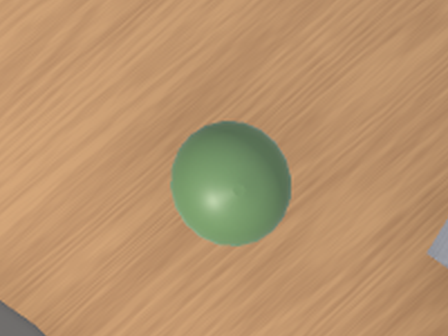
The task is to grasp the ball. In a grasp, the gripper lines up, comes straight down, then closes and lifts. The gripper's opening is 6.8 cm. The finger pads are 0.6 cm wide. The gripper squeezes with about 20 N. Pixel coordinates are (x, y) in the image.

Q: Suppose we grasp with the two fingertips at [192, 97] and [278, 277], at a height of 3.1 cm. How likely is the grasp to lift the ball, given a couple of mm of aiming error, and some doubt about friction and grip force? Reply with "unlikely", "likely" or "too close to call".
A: too close to call
